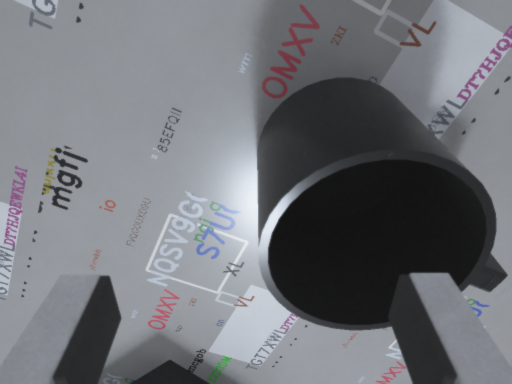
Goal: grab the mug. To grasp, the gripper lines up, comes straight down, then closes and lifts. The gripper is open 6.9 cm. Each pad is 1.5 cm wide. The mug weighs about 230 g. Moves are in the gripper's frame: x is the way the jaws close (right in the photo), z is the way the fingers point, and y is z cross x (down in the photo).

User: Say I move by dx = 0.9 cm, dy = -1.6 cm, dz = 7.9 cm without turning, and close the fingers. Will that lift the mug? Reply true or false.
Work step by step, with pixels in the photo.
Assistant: Open fingertips: [191, 117] and [362, 117]
Their height above the table: 4.5 cm
Way in: a finger hits the mug at [395, 159].
Answer: false
